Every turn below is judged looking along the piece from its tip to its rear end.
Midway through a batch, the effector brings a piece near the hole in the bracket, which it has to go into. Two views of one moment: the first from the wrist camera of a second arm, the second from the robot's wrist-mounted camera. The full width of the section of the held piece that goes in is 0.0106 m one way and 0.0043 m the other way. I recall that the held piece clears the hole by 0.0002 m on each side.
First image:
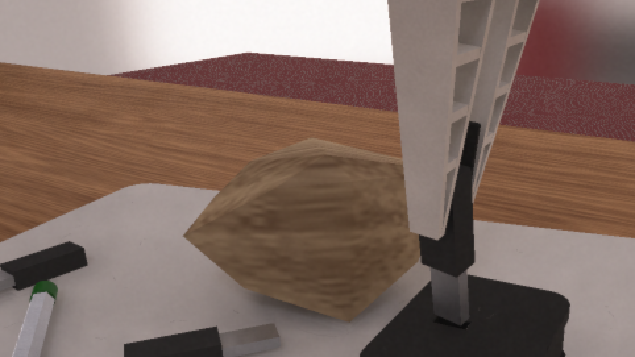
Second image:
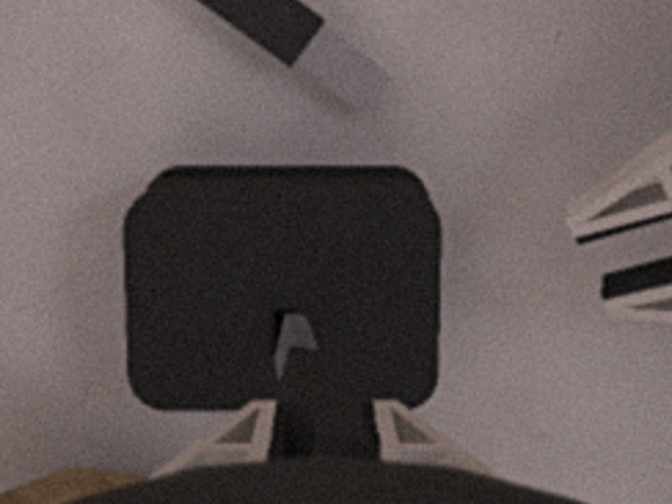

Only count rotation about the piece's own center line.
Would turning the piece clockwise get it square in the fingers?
yes
